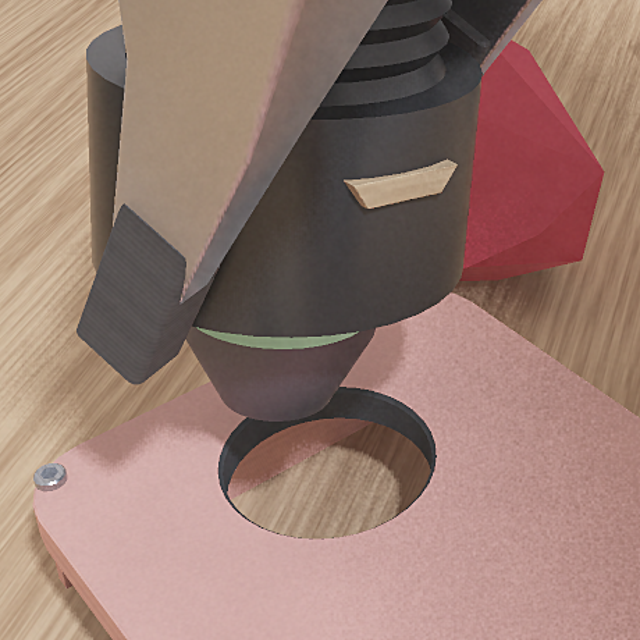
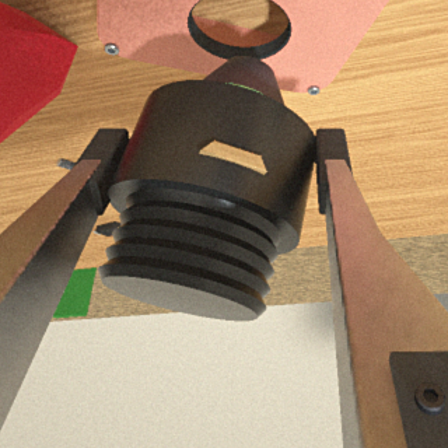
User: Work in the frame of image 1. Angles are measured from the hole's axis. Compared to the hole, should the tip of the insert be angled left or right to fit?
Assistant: Right.
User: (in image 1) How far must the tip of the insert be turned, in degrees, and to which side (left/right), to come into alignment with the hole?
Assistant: 8 degrees, right
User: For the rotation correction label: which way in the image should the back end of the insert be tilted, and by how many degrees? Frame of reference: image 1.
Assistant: Left, 8°
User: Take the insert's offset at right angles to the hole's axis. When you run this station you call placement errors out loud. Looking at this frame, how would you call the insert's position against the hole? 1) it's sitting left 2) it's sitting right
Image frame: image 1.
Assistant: 1
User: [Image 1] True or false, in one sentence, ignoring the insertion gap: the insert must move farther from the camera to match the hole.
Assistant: False, it must not move farther from the camera.
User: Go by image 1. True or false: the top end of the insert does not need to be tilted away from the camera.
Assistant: True
